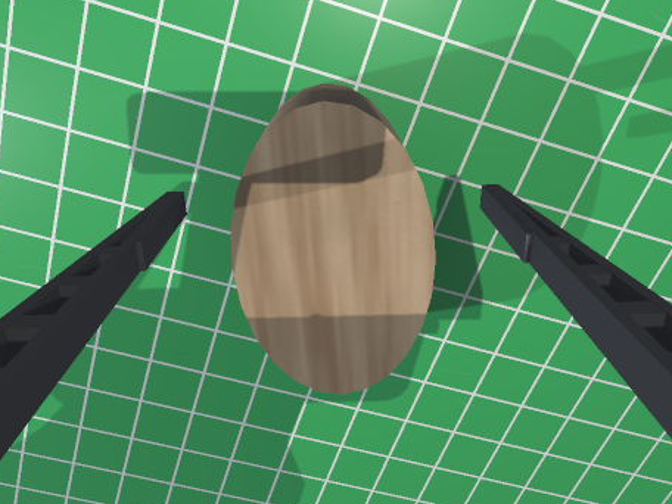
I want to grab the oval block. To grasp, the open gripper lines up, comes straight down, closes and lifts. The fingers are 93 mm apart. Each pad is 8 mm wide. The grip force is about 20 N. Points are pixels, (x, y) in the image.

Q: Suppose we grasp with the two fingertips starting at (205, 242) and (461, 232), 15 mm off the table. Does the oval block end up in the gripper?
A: Yes.
